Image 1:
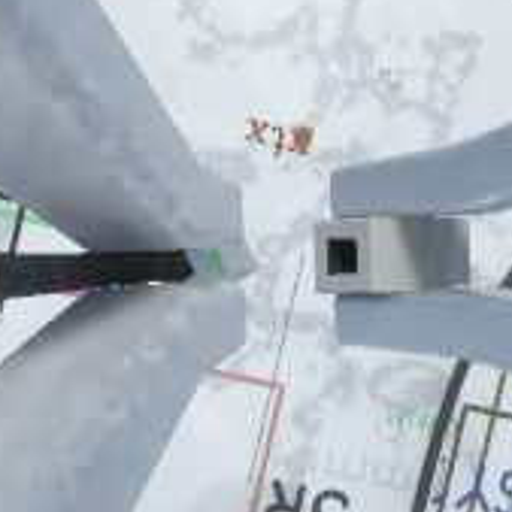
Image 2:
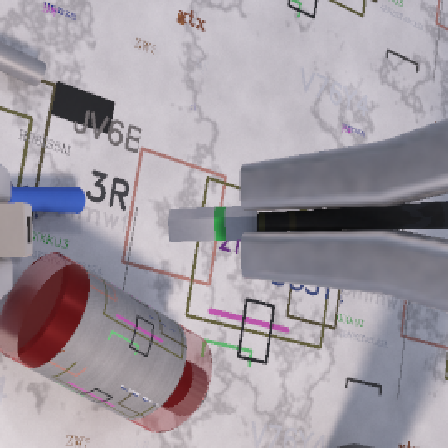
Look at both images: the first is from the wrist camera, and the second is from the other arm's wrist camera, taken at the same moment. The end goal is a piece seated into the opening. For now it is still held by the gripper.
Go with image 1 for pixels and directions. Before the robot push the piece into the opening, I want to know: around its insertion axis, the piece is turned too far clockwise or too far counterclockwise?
Too far counterclockwise
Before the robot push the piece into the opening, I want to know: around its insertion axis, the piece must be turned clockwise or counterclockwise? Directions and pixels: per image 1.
Clockwise
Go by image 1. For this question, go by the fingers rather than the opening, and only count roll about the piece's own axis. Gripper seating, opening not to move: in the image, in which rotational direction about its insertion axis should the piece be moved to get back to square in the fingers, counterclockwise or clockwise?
Clockwise
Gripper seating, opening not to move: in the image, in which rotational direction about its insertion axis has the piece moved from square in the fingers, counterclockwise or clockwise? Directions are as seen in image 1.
Counterclockwise
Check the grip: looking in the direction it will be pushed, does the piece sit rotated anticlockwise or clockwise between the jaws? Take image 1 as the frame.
It sits rotated anticlockwise between the jaws.
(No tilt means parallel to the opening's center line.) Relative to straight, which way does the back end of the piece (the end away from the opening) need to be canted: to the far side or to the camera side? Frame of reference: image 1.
Far side
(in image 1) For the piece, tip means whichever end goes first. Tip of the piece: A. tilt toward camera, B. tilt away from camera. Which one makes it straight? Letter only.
A
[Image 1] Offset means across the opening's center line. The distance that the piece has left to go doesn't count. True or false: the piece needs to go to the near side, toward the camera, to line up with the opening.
False
